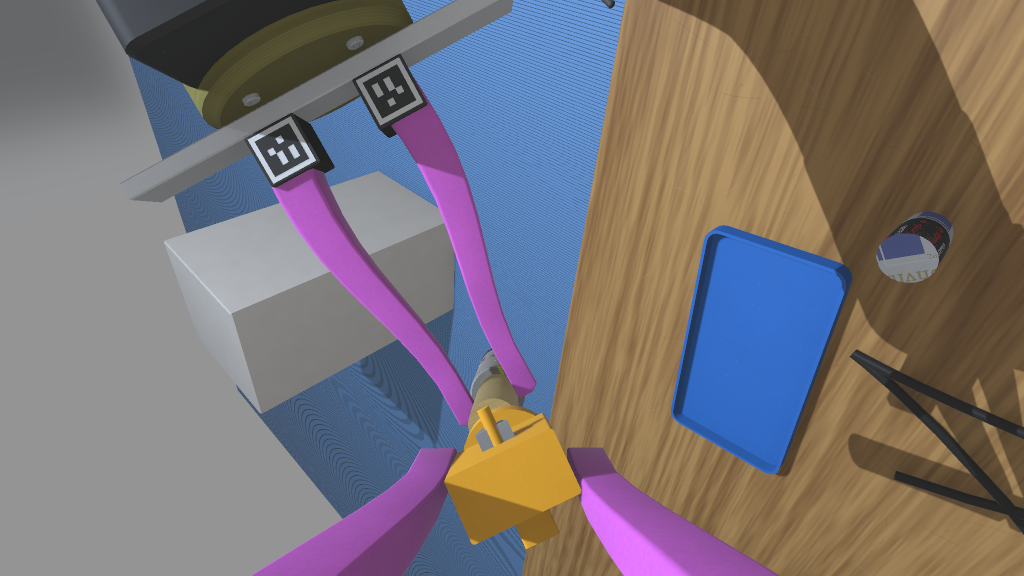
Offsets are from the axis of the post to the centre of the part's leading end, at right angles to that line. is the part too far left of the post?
no
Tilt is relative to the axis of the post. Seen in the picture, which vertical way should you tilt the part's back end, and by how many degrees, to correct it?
Down, 6°
